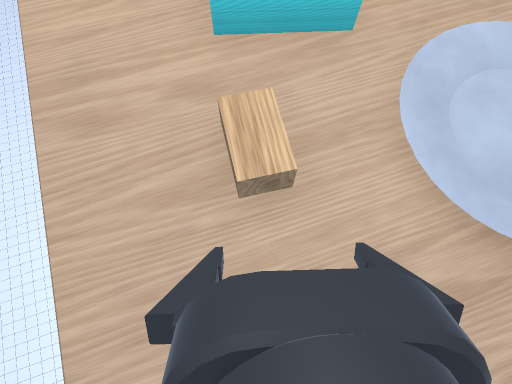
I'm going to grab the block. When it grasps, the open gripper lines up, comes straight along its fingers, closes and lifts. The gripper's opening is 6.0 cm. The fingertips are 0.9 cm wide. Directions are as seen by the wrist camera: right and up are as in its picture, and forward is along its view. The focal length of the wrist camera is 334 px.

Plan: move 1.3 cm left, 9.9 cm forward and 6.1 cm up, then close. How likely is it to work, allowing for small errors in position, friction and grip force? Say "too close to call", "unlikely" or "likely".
too close to call

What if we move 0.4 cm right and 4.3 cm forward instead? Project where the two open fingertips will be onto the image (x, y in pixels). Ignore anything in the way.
[236, 240] and [339, 237]

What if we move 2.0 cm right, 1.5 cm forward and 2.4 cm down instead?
[267, 296] and [386, 292]

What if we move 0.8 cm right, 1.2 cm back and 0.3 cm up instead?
[240, 252] and [382, 248]

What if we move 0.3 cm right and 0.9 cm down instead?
[230, 274] and [361, 270]

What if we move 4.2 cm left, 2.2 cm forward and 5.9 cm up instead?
[146, 132] and [261, 129]

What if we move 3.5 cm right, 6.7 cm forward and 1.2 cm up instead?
[287, 216] and [377, 213]

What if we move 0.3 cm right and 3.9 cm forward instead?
[235, 241] and [340, 238]

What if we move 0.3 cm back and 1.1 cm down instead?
[222, 279] and [356, 275]
